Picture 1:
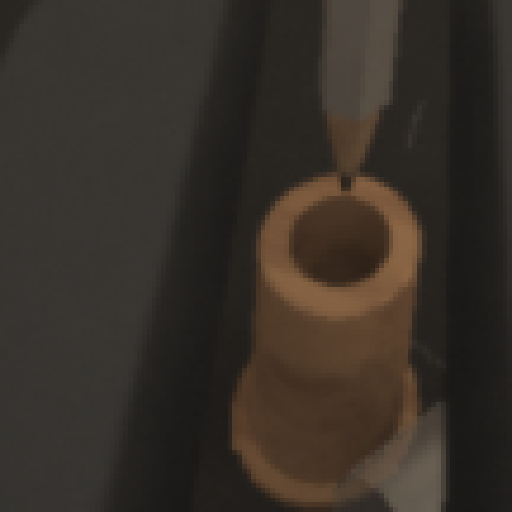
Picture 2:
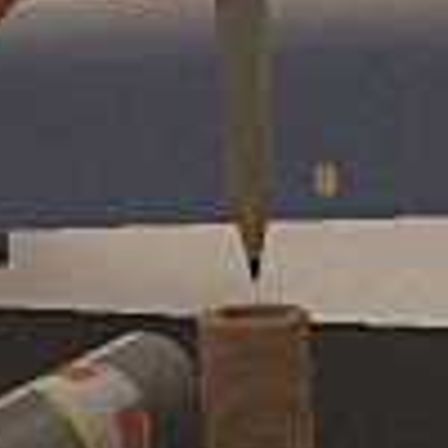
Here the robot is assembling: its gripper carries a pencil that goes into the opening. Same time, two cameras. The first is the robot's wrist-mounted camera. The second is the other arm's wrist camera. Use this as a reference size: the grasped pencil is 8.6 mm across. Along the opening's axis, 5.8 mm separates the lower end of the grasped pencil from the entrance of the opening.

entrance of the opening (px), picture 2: [253, 313]
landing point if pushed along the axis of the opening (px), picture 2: [256, 314]
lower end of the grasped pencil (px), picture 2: [255, 280]
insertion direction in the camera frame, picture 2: [0.04, 0.98, 0.18]
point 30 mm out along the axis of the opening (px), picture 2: [244, 136]
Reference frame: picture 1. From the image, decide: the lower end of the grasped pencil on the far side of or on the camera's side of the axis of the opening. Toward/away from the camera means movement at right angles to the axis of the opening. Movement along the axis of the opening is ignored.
far side
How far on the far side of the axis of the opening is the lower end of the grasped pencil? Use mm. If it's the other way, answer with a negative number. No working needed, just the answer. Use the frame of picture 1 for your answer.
1.5
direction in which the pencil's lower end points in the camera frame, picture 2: [0.05, 0.98, 0.17]
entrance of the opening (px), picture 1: [340, 239]
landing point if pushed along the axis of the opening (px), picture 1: [342, 228]
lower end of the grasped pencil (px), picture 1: [345, 190]
